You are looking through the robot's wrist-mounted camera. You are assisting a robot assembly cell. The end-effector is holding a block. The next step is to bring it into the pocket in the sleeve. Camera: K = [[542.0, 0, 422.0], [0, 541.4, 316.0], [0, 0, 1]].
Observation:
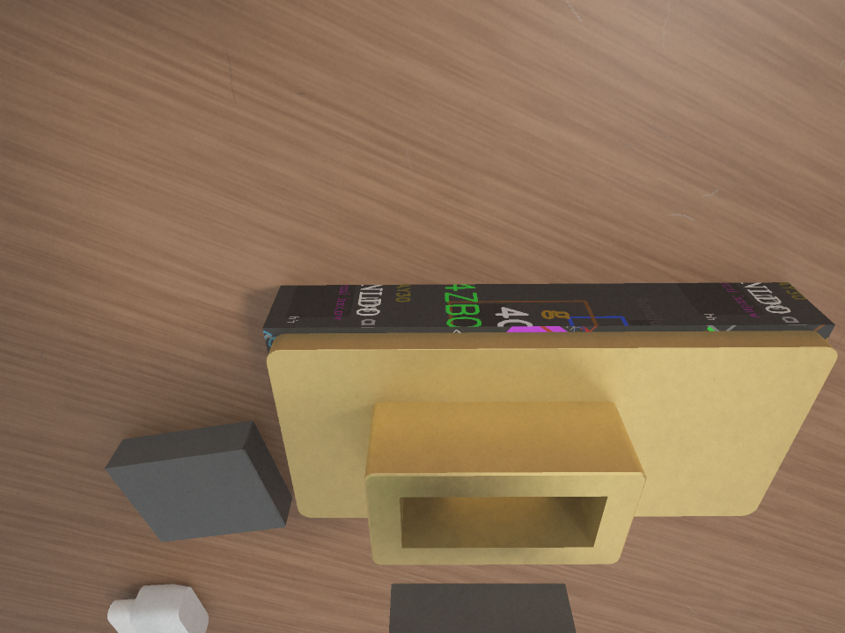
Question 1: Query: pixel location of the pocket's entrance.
(500, 523)
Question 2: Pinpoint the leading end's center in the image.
(476, 596)
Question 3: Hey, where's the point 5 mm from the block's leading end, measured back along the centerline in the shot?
(478, 622)
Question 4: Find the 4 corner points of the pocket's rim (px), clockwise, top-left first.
(399, 497), (607, 496), (593, 547), (401, 548)
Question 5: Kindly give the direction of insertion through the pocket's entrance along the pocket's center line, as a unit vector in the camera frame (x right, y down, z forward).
[0.00, -0.56, 0.83]
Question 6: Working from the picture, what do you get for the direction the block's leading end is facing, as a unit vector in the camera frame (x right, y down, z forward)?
[0.00, -0.56, 0.83]
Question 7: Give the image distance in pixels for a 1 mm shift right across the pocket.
5.1
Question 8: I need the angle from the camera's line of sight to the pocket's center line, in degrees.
55°
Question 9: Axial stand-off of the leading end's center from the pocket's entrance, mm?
8 mm
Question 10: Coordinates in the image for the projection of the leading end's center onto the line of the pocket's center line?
(505, 558)
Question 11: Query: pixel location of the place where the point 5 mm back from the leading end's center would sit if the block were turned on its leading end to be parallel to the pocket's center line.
(478, 622)
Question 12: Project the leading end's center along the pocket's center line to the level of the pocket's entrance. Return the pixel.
(473, 561)
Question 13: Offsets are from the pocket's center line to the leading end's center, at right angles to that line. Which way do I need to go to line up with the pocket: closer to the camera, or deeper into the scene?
Closer to the camera.
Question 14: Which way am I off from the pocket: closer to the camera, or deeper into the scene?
Deeper into the scene.
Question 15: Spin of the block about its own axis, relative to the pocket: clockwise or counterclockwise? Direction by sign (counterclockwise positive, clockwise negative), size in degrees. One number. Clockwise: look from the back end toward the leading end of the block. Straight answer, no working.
0
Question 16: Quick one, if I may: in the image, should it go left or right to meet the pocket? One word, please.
right
